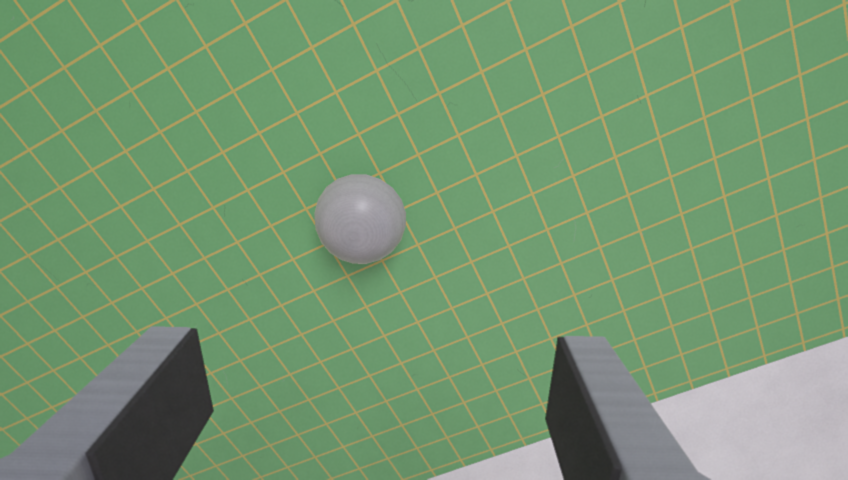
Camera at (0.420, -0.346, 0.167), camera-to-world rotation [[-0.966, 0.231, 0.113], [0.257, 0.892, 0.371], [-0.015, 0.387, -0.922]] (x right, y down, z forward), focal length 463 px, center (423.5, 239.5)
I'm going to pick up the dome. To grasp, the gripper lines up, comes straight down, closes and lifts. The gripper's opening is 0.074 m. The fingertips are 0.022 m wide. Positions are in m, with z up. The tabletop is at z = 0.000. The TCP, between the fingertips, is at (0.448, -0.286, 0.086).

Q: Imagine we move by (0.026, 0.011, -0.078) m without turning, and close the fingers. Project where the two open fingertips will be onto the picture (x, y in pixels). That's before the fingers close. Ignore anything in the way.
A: (246, 275) and (438, 279)

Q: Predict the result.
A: A finger catches its edge, and pushes it aside.
